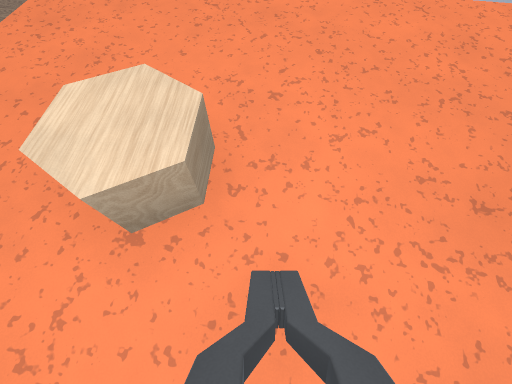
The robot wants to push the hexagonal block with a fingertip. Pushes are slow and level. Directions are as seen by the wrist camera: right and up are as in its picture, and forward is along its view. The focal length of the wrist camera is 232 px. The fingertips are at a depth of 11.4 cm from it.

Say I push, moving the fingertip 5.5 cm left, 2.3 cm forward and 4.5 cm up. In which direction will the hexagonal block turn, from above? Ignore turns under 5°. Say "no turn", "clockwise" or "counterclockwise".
no turn
